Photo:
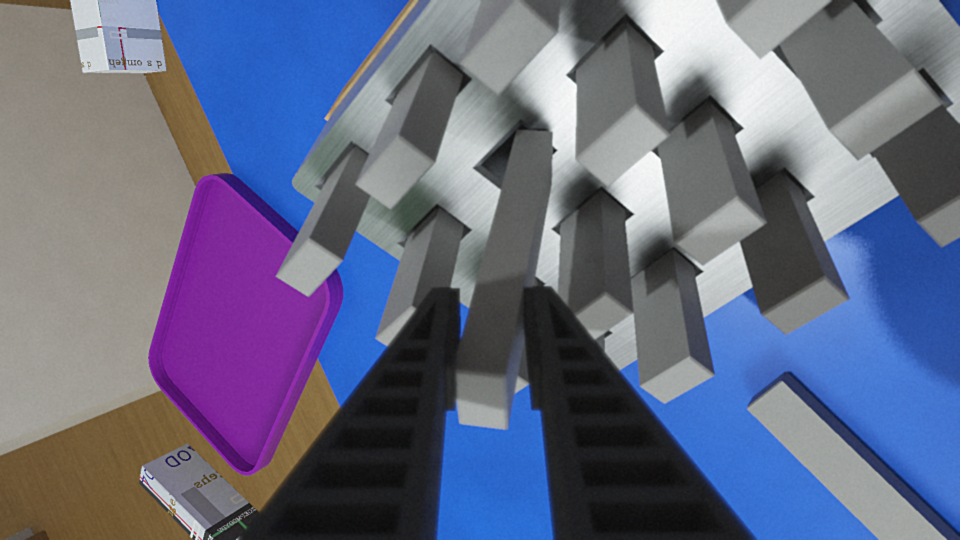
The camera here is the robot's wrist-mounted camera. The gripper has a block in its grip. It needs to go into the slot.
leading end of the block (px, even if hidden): x=535, y=156
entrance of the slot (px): x=514, y=159
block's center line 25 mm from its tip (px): x=523, y=208
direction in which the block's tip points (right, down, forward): [0.18, -0.67, 0.72]
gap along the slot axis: 0.9 mm
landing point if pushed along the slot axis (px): x=535, y=154
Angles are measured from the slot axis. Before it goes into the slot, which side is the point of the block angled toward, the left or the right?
It's angled toward the right.
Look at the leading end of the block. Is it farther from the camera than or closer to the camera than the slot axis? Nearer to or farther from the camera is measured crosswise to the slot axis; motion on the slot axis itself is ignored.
closer
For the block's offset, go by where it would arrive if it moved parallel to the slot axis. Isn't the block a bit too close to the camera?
Yes
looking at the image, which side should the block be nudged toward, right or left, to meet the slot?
left
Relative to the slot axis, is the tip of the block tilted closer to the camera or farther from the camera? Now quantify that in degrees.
4° closer
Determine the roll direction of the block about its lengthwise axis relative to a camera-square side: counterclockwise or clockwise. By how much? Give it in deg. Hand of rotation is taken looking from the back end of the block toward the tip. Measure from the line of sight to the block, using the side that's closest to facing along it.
10° counterclockwise
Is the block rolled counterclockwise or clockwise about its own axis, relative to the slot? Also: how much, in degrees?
42° counterclockwise
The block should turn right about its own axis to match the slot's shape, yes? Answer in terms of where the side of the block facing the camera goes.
yes
